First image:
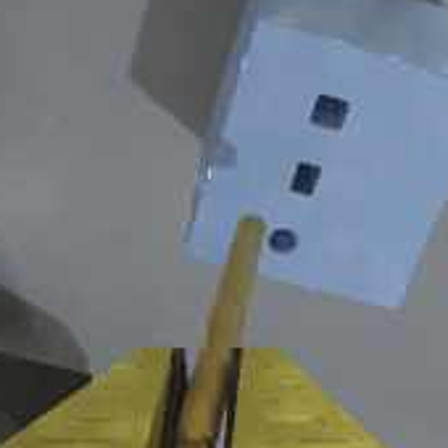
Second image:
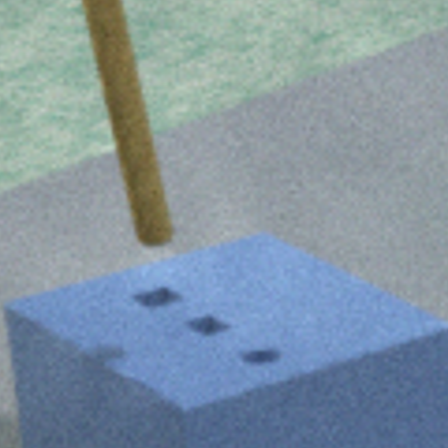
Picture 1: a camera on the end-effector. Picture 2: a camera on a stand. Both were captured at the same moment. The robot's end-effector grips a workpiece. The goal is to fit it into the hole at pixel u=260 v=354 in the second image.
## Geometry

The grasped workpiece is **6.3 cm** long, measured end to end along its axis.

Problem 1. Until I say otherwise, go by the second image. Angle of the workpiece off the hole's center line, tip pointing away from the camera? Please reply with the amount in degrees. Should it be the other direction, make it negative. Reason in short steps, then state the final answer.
If it were straight, the workpiece would be seen about 70° from end-on
It's seen about 70° from end-on
Its back end leans 70 - 70 = 0°
Answer: 0

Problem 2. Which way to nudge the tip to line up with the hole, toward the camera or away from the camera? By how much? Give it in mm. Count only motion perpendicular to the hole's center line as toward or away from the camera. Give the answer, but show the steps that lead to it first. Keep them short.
The second image: tip at [156, 242], hole at [260, 354]
The first image: tip at [252, 226], hole at [282, 241]
Let g be the gap along the axis, d the offset away from the second image's camera, and s the offset to the right in the second image
s ≈ -12.7 mm
In the second image it looks 16.6 mm out along the axis: 0.92 g + 0.39 d + 0.01 s = 16.6
In the first image it looks -2.8 mm out along the axis: 0.5 g - 0.59 d + 0.63 s = -2.8
Solving: g = 16.1 mm, d = 4.9 mm
Answer: 4.9 mm toward

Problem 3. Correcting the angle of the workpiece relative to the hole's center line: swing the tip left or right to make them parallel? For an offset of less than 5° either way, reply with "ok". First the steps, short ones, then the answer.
Tip at [156, 242]
30 mm back along its center line: [109, 34]
If it were straight, that would be at [135, 31]
The difference has a component of 25.8 px left
At about 7.65 px/mm, that's 25.8 / 7.65 = 3.4 mm
Its back end leans asin(3.4 / 30) = 7° that way, so its tip points right
Answer: left

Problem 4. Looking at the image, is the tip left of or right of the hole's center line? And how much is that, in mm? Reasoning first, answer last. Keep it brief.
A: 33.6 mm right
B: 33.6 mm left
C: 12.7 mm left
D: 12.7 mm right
Tip at [156, 242], hole at [260, 354]
Gap along the axis ≈ 16.2 mm
Pushed straight in, it lands at [167, 349]
Its miss has a component of 91.9 px left
Scale that way ≈ 7.21 px/mm
Offset = 91.9 / 7.21 = 12.7 mm
Answer: C
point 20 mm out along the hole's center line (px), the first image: [283, 298]
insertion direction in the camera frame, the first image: [0.00, -0.43, 0.90]
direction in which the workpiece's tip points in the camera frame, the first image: [0.08, -0.36, 0.93]
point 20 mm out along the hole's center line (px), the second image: [249, 221]
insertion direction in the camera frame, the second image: [0.00, 0.89, 0.45]
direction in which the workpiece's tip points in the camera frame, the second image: [0.11, 0.87, 0.47]
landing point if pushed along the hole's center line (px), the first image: [254, 184]
